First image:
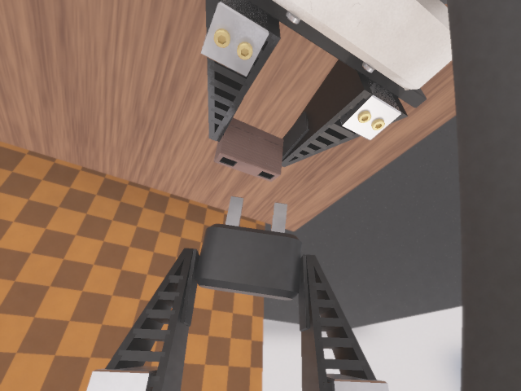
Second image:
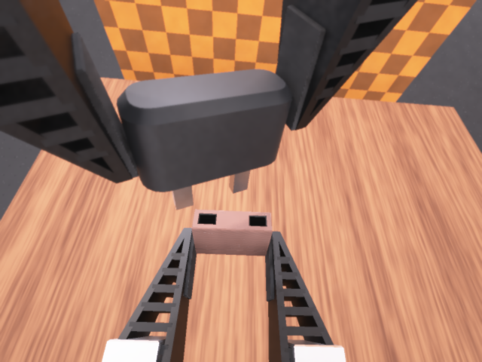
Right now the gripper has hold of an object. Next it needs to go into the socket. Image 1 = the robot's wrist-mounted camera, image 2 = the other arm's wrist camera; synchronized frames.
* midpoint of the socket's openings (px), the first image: (247, 168)
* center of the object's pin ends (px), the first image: (259, 201)
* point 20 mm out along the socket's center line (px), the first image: (242, 204)
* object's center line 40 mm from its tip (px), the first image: (246, 283)
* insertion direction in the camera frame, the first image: [0.10, -0.90, 0.42]
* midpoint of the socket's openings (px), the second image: (232, 219)
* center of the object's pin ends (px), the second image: (212, 196)
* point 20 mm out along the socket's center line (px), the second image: (234, 189)
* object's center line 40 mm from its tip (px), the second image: (211, 100)
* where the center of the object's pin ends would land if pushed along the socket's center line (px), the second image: (213, 219)
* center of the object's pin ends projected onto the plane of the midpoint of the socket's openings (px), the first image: (262, 173)
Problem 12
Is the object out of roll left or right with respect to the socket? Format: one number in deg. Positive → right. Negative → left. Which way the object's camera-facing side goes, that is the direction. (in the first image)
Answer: -25
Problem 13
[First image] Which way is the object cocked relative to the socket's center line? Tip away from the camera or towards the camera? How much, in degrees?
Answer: away, 1 degree
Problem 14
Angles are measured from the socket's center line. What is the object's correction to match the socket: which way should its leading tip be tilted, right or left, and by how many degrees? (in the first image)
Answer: Left, 2 degrees
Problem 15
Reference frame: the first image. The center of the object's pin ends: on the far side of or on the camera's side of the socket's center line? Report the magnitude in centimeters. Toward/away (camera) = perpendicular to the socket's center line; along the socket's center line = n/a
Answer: far side, 0.31 cm
